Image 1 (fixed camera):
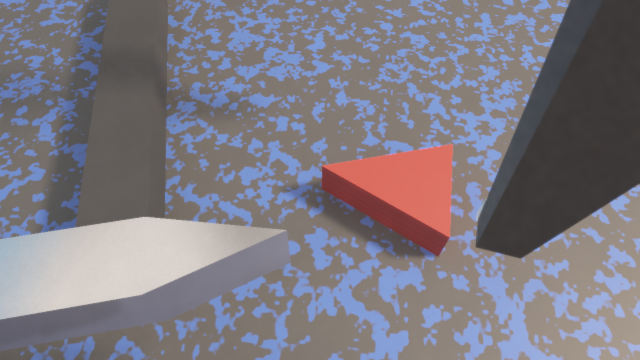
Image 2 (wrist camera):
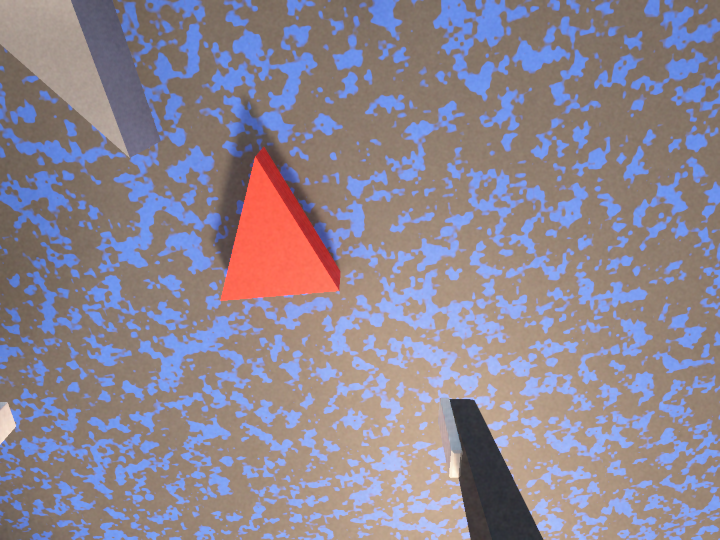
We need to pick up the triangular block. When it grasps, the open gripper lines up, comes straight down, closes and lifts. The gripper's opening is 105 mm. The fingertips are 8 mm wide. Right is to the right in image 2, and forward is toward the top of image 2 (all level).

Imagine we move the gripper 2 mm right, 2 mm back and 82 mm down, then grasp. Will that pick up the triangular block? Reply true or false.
true

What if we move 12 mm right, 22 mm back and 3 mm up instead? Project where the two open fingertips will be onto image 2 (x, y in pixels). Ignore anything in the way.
(75, 490) and (480, 486)
